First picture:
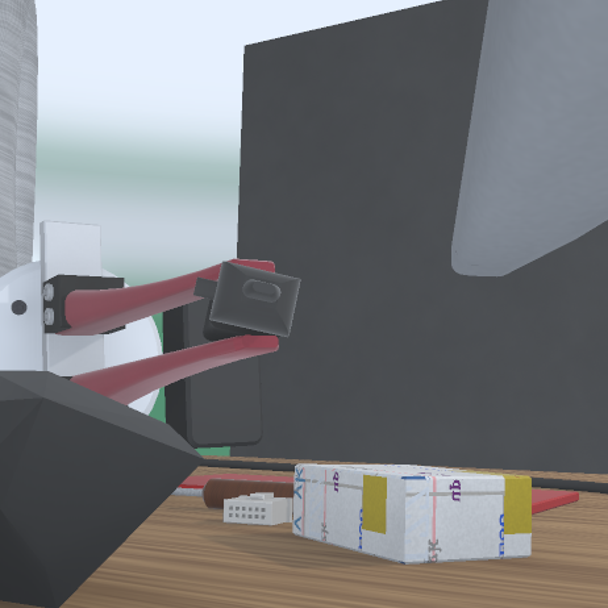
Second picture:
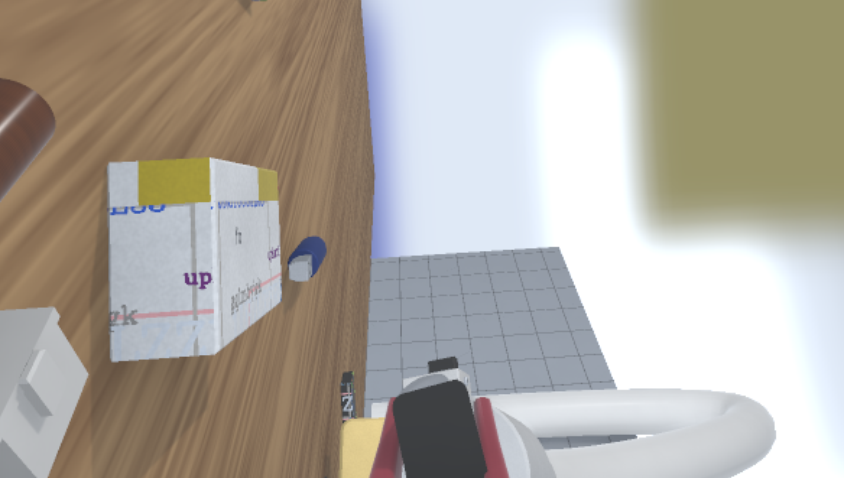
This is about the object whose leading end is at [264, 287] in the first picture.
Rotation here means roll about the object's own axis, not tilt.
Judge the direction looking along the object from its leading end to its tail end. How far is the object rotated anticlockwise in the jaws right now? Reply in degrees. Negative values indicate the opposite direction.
-14
